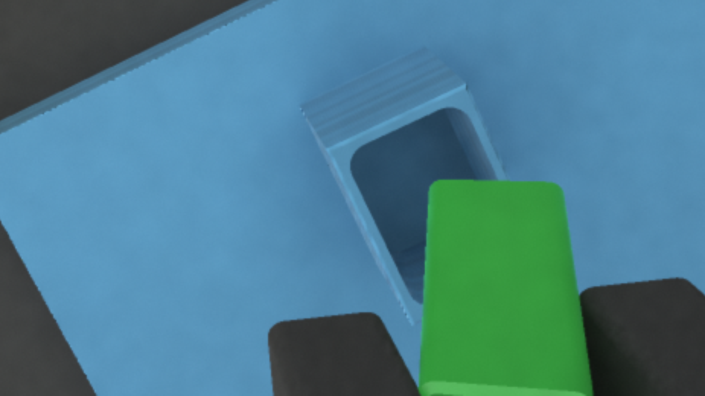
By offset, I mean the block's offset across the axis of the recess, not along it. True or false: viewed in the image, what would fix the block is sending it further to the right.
True
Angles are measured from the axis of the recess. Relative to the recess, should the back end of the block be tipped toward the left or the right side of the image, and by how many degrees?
Toward the right side, 17 degrees
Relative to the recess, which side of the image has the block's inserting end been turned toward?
Right
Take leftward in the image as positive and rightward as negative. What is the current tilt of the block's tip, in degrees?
-17°
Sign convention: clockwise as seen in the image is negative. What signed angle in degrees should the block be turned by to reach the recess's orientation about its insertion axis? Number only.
20
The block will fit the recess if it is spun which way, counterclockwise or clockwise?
counterclockwise
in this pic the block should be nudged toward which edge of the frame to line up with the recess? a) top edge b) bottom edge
b
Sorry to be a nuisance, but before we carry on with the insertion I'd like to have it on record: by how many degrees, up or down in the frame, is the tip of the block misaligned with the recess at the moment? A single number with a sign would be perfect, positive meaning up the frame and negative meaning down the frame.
+9°
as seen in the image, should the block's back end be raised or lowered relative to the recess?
it should be raised.
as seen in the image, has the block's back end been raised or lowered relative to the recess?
it's been lowered.
